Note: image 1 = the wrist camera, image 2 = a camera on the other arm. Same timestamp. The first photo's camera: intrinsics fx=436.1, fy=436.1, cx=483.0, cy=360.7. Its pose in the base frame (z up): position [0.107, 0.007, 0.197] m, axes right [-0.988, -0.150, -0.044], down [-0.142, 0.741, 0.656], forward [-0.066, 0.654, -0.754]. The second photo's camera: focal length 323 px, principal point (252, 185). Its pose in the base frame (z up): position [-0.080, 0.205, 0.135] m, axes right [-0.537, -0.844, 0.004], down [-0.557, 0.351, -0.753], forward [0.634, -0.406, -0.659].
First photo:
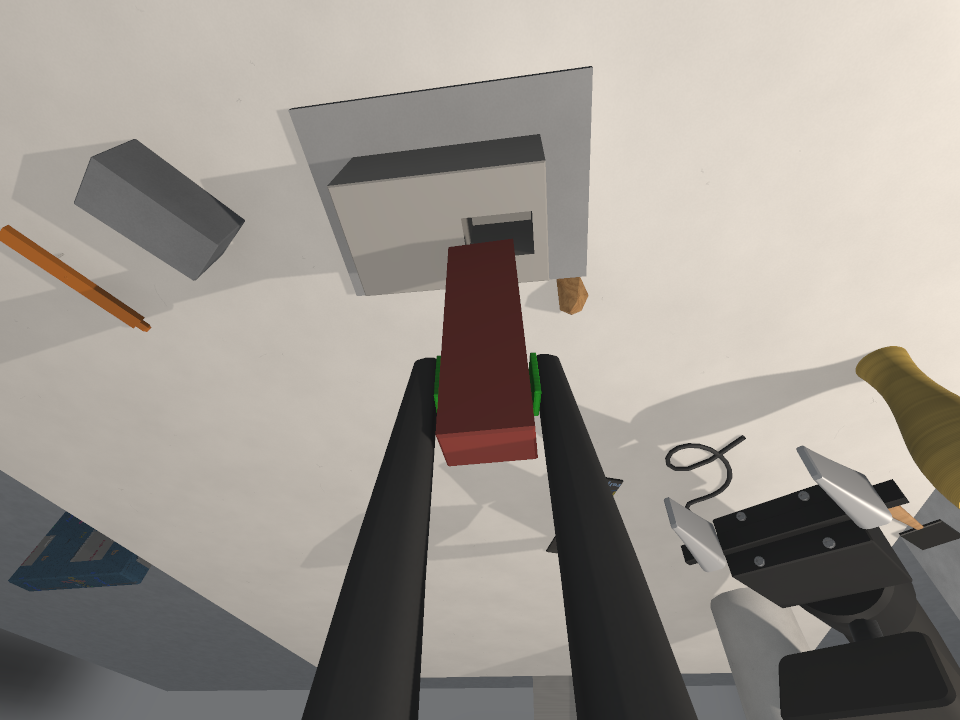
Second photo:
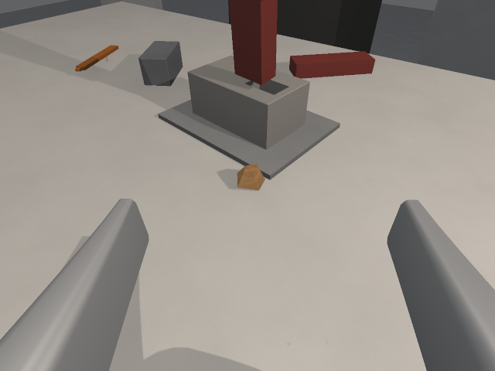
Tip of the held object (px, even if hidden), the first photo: (483, 258)
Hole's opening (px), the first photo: (498, 236)
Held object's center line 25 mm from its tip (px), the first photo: (484, 300)
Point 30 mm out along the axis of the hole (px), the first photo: (496, 276)
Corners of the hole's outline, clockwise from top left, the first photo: (460, 218), (532, 210), (534, 253), (467, 260)
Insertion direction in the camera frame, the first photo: [0.04, -0.66, 0.75]
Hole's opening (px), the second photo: (266, 85)
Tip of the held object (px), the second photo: (255, 75)
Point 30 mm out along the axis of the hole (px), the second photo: (268, 40)
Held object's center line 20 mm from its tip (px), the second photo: (254, 46)
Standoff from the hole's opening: 6.6 mm
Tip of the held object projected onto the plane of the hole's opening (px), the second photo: (255, 84)
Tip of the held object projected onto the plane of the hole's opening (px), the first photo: (483, 250)
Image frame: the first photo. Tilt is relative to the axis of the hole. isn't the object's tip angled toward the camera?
yes
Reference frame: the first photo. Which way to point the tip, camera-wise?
Away from the camera.
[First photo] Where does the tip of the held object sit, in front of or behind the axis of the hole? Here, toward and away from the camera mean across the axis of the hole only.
Behind
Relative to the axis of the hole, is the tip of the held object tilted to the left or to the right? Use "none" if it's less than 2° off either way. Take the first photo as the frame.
Left
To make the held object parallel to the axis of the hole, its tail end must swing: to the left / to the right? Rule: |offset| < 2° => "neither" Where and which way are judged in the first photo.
Left
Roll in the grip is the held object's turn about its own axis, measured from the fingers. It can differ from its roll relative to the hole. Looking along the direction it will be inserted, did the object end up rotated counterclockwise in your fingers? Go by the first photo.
Yes
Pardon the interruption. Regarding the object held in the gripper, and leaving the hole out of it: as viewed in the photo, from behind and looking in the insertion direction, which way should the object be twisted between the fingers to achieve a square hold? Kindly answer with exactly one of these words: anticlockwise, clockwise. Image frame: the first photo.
clockwise
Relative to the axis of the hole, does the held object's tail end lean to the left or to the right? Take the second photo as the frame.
Left
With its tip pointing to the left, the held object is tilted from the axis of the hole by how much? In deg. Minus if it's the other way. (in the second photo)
-2
